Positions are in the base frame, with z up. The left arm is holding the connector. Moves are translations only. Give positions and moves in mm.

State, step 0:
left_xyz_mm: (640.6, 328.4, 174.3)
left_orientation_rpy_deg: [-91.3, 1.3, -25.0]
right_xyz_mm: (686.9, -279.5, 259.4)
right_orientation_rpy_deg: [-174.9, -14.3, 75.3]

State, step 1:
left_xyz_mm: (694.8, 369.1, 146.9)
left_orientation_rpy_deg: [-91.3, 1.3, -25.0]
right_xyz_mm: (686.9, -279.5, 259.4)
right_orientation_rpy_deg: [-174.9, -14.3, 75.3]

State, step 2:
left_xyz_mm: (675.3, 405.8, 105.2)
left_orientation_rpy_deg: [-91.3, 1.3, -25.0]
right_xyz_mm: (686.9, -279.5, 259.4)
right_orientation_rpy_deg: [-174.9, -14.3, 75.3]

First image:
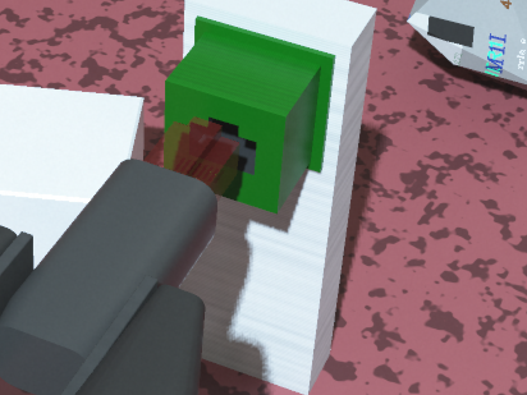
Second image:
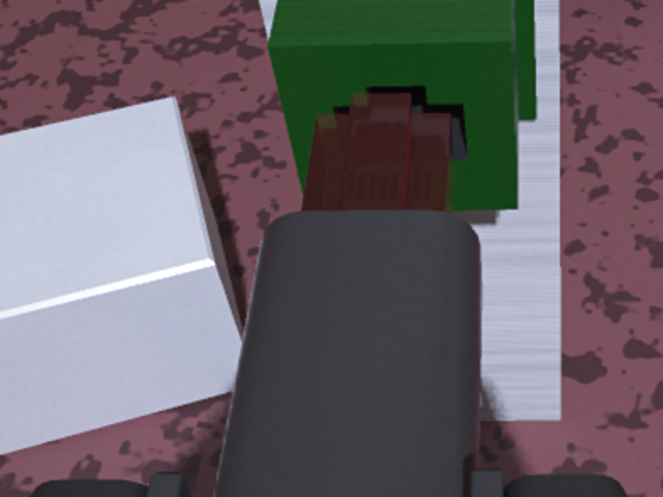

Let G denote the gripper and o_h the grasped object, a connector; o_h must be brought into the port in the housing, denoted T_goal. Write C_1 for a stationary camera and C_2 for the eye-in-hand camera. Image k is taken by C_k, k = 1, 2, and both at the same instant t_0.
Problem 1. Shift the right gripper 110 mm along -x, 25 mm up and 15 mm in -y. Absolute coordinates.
(576.9, -294.5, 284.4)
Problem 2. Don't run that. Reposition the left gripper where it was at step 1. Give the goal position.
(694.8, 369.1, 146.9)
